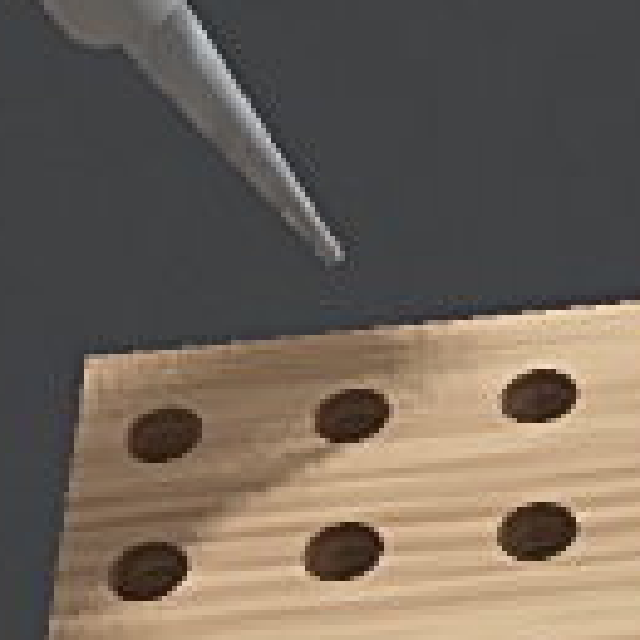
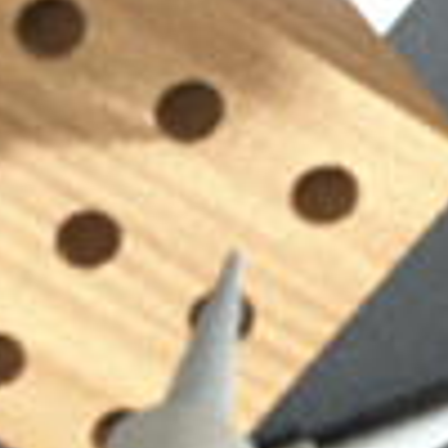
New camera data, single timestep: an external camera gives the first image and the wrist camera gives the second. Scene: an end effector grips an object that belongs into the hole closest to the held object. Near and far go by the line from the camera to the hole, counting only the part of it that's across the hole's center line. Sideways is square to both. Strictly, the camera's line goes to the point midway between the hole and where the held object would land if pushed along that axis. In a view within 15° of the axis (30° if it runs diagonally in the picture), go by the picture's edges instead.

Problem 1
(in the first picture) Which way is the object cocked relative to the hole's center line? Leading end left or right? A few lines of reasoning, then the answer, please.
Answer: Leading end at (334, 257)
30 mm back along its center line: (213, 100)
If it were straight, that would be at (285, 54)
The difference has a component of 81.4 px left
At about 9.33 px/mm, that's 81.4 / 9.33 = 8.7 mm
Its rear end leans asin(8.7 / 30) = 17° that way, so its leading end points right
So: Right

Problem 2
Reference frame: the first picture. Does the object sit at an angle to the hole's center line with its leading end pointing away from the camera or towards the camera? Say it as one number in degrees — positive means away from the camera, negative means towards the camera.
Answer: 6

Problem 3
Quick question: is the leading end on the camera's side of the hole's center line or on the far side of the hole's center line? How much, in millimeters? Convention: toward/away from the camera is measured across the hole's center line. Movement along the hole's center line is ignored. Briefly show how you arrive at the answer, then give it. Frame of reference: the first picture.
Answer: The first picture: leading end at (334, 257), hole at (351, 415)
The second picture: leading end at (235, 256), hole at (189, 112)
Let g be the gap along the axis, d the offset away from the first picture's camera, and s the offset to the right in the first picture
s ≈ 2.5 mm
In the first picture it looks 18.0 mm out along the axis: 0.73 g + 0.68 d = 18.0
In the second picture it looks 18.1 mm out along the axis: 0.44 g - 0.59 d + 0.68 s = 18.1
Solving: g = 29.8 mm, d = -5.6 mm
So: 5.6 mm to the camera's side
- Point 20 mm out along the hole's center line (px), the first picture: (321, 294)
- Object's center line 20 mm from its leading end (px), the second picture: (215, 332)
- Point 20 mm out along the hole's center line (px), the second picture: (220, 175)
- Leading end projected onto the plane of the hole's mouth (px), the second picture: (187, 154)
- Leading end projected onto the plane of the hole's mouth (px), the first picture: (379, 442)

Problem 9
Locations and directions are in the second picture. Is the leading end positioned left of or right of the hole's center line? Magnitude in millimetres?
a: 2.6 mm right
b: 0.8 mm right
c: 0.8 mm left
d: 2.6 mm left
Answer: d

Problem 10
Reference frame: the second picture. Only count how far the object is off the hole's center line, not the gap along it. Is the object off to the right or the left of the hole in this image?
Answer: The left

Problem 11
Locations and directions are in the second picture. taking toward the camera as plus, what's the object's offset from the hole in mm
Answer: -5.7 mm
